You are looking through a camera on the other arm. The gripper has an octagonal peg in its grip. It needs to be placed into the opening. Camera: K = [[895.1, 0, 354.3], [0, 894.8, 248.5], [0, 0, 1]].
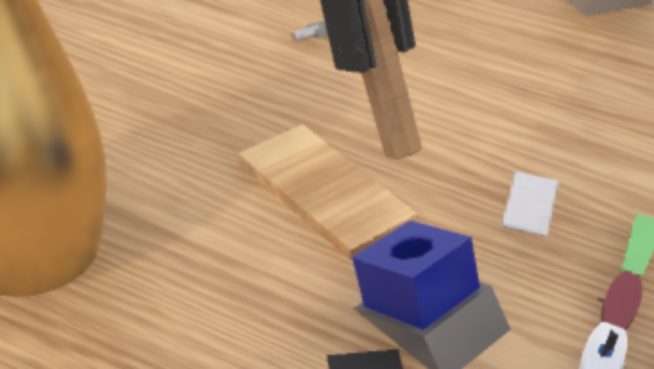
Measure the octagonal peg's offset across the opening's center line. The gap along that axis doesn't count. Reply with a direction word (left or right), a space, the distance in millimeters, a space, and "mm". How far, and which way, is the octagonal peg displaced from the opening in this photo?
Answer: right 3.5 mm

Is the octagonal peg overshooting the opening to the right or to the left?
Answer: right

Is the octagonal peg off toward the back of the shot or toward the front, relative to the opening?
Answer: Toward the back

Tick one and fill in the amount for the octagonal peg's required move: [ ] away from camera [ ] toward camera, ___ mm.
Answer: Toward camera, 3.0 mm

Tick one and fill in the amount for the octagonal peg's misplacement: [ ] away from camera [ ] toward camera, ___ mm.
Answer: Away from camera, 3.0 mm

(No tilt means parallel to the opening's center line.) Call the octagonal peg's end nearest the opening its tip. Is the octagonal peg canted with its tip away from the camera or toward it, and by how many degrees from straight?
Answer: Tip toward the camera, 4°

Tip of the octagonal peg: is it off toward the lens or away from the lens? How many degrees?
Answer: Toward the lens, 4°

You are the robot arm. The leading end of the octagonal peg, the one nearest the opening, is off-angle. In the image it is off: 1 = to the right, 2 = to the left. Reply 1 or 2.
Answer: 1
